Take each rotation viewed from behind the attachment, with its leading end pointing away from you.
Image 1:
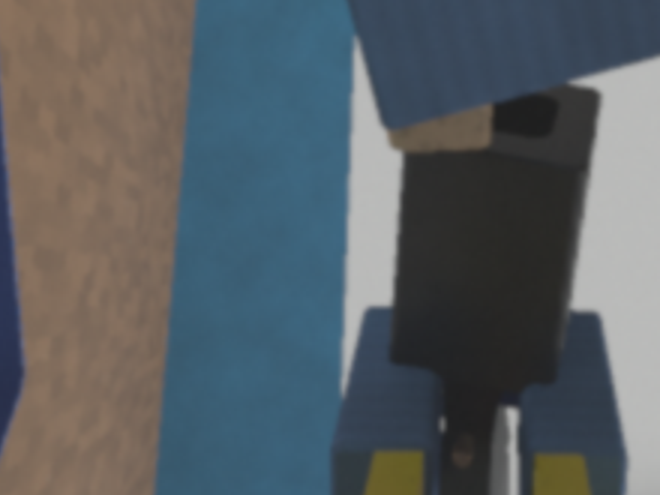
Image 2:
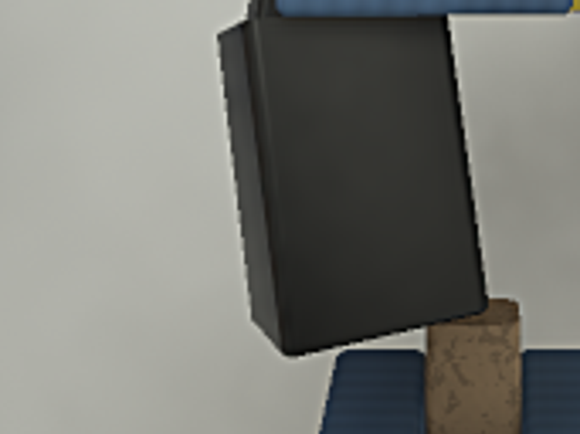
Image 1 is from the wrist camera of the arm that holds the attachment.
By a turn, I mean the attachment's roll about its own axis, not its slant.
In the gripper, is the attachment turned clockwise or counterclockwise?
counterclockwise
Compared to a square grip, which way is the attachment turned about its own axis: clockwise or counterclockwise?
counterclockwise
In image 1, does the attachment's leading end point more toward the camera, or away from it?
toward
